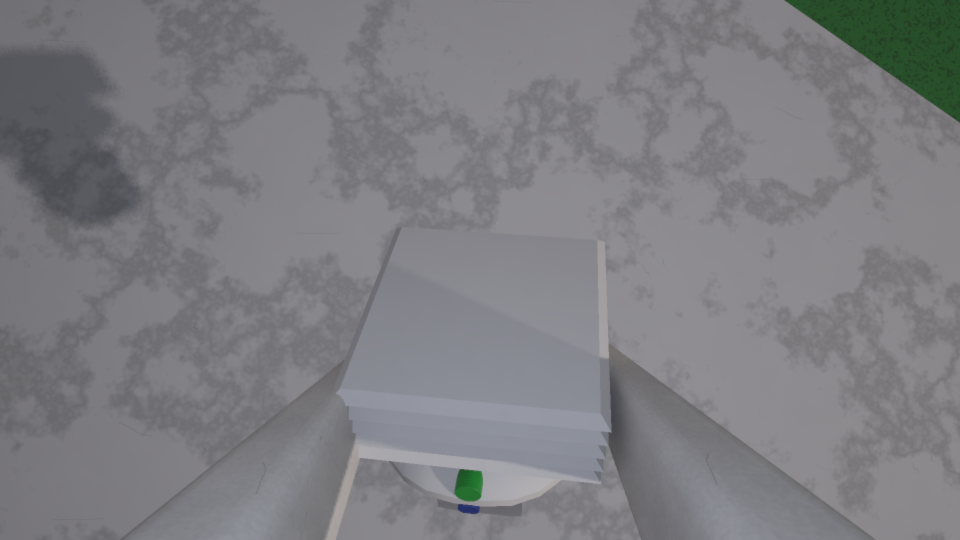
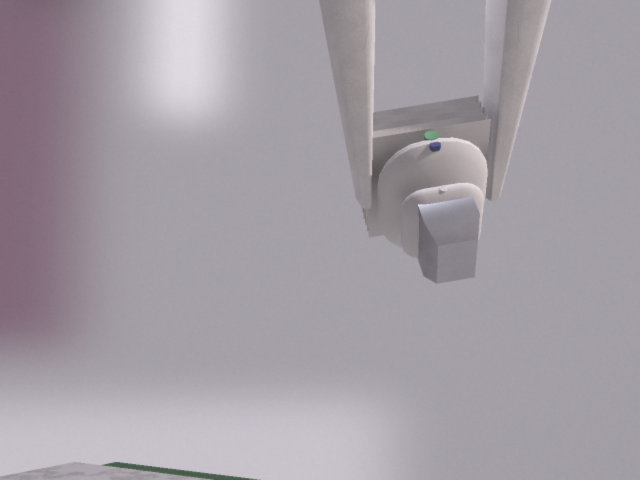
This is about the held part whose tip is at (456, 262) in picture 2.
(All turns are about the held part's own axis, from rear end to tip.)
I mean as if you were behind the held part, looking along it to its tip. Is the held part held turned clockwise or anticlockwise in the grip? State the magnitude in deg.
8 deg clockwise
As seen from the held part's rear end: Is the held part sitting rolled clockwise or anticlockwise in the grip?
Clockwise
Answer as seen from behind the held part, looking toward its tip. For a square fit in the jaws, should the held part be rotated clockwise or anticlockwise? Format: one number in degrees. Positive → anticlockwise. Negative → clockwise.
8
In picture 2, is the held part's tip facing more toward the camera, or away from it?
Toward
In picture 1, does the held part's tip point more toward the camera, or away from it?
Away
